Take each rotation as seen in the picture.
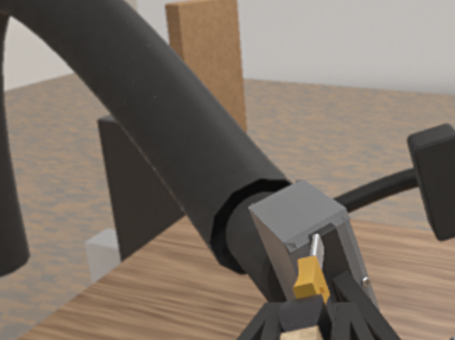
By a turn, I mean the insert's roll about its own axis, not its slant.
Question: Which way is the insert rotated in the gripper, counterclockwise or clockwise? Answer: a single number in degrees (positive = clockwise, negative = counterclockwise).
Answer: -14.7
